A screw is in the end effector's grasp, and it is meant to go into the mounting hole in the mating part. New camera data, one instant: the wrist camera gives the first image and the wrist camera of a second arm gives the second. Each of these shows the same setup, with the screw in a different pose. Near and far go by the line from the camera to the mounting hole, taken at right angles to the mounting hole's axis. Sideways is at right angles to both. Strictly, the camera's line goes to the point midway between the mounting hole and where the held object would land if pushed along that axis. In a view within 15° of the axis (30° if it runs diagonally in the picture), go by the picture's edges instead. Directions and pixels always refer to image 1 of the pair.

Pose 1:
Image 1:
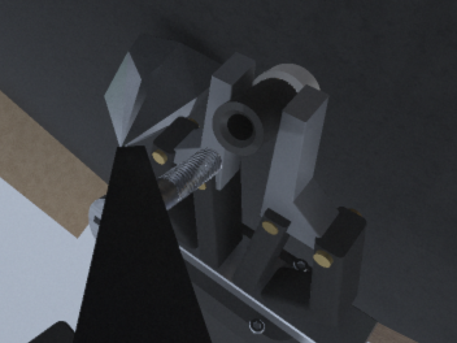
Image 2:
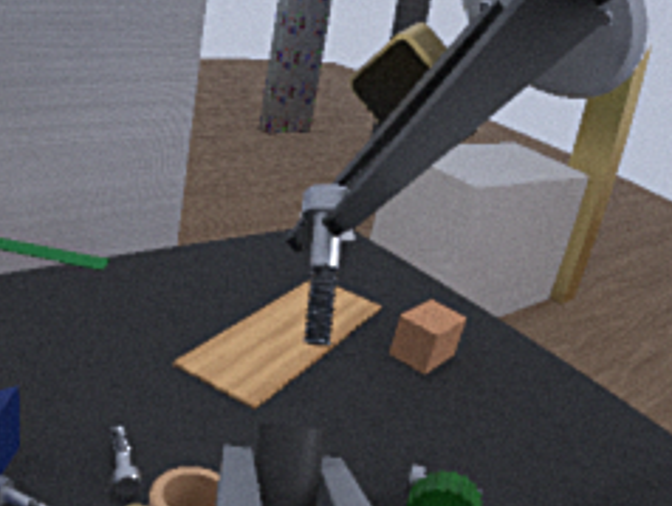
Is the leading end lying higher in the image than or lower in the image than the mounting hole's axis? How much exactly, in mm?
Lower, 2 mm
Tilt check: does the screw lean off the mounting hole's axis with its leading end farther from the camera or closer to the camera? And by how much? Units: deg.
0 degrees
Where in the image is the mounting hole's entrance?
x=237, y=129
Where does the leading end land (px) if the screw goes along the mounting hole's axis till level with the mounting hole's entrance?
x=250, y=132
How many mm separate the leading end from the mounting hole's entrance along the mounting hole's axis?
17 mm

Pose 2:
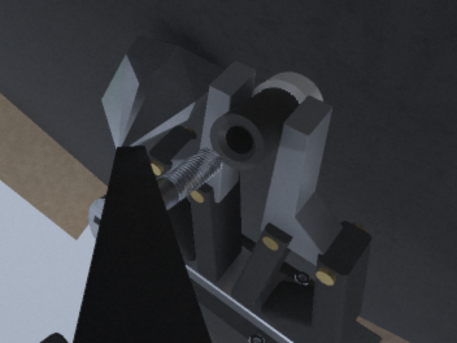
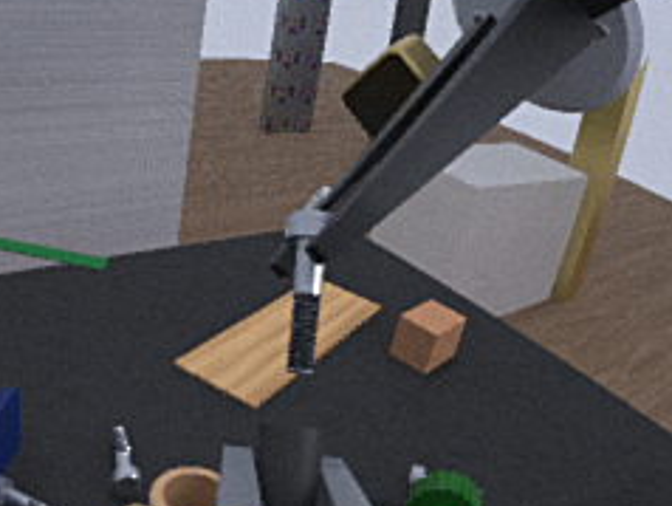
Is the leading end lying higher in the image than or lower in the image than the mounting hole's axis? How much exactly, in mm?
0 mm
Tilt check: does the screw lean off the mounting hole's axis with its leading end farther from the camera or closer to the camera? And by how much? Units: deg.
0 degrees
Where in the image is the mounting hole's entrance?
x=236, y=142
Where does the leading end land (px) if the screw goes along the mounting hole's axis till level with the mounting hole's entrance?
x=236, y=142
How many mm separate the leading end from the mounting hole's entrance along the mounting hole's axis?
11 mm
